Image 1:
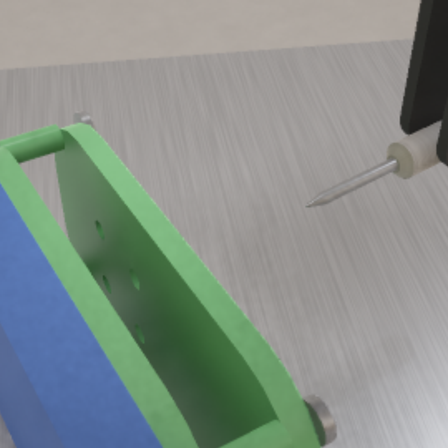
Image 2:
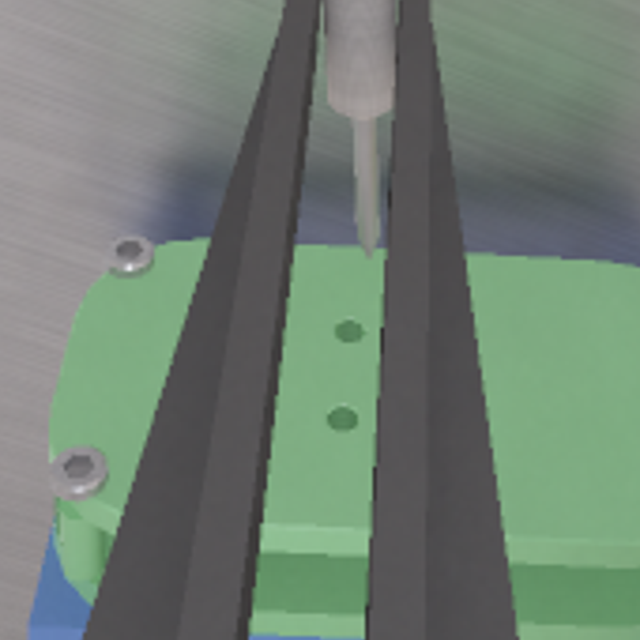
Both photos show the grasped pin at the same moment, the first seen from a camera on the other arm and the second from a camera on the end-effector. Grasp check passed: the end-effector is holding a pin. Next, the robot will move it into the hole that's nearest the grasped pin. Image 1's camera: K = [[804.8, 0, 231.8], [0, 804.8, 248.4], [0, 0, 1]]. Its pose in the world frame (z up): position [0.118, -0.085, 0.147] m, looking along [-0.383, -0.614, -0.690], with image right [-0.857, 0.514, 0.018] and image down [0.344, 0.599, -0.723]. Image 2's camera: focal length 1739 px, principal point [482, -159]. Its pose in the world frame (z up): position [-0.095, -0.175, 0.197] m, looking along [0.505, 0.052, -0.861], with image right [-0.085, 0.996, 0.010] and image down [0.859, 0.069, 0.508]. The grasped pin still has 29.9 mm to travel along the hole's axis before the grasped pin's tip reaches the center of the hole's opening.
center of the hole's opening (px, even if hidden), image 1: [157, 270]
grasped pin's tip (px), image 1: [305, 206]
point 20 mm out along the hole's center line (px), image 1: [254, 231]
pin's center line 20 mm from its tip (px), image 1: [385, 168]
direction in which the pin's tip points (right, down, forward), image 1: [-0.82, 0.40, -0.42]
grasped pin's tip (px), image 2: [369, 259]
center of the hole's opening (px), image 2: [342, 417]
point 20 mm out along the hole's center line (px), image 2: [350, 300]
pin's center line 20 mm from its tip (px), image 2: [364, 124]
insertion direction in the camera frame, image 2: [-0.09, 0.86, 0.51]
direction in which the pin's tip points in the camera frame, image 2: [-0.01, 0.85, 0.52]
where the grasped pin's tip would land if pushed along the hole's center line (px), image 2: [356, 439]
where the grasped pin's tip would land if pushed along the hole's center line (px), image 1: [161, 263]

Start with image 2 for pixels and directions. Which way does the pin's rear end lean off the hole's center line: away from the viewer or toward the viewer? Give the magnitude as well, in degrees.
0.7° toward

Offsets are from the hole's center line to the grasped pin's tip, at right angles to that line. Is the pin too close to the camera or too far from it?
Too close

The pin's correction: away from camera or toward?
Away from the camera.

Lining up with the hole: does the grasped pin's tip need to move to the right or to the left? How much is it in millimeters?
1.9 mm left

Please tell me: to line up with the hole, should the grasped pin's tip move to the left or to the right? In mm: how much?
1.9 mm left

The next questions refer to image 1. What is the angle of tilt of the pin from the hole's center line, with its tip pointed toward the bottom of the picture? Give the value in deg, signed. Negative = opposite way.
3.8

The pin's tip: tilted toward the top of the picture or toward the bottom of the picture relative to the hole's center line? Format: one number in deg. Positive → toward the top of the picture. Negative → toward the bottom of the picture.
-3.8

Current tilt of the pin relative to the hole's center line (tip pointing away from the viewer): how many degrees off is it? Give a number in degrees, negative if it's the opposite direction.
-2.4

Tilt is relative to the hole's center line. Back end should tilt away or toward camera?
toward
